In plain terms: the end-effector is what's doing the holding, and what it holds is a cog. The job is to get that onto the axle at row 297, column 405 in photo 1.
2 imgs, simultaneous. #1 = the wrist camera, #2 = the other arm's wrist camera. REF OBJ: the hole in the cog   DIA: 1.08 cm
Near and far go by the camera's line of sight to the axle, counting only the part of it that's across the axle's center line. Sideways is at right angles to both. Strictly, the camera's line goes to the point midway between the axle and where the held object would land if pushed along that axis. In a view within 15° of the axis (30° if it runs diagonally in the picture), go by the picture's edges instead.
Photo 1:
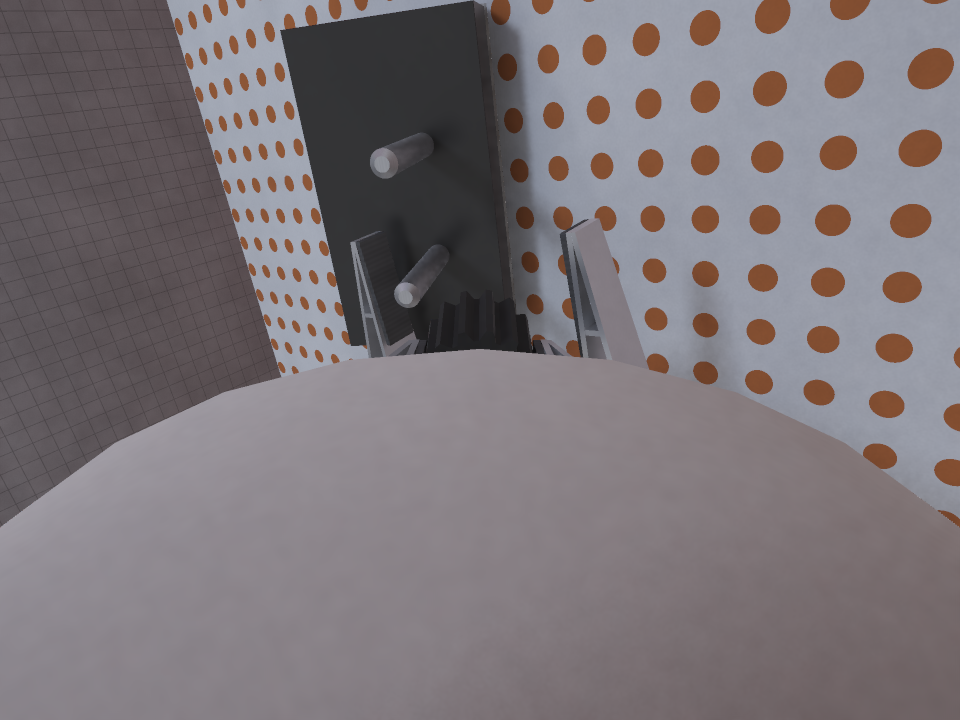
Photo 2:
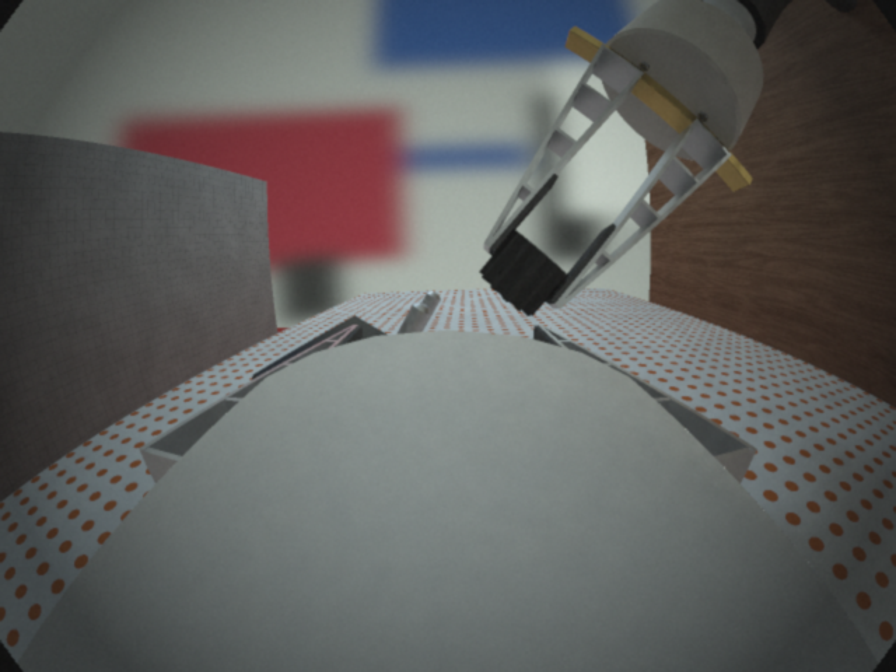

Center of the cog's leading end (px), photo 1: [479, 335]
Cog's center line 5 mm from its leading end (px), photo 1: [479, 344]
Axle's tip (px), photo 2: [423, 304]
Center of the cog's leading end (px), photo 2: [506, 293]
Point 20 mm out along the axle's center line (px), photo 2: [448, 261]
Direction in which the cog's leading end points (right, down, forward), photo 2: [-0.59, 0.71, 0.38]
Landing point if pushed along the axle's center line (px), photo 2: [478, 339]
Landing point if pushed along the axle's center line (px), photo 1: [491, 306]
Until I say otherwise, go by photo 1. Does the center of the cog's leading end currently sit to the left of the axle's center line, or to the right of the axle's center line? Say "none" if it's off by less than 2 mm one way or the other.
Right
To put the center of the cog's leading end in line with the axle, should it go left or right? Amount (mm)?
23.0 mm left
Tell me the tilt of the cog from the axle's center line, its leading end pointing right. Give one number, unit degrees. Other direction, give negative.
-11
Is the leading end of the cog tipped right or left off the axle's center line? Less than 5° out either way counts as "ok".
Left
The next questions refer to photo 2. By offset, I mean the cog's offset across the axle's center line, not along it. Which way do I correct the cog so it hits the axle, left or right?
left
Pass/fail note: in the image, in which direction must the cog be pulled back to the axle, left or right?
Left
